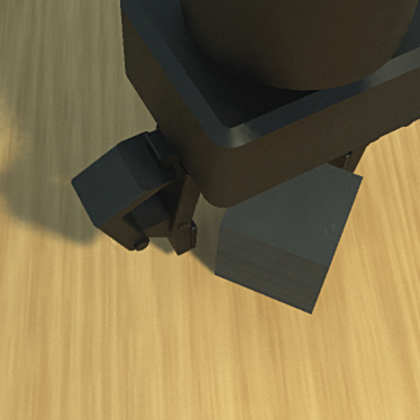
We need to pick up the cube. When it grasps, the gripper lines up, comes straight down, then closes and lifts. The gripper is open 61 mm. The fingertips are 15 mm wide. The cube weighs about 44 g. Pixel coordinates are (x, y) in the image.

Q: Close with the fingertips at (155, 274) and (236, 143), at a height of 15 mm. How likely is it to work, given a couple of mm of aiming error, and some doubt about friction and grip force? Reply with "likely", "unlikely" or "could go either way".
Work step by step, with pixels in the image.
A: Way in: clear.
Between the pads: nothing. They close 4 mm to the side of it.
Answer: unlikely
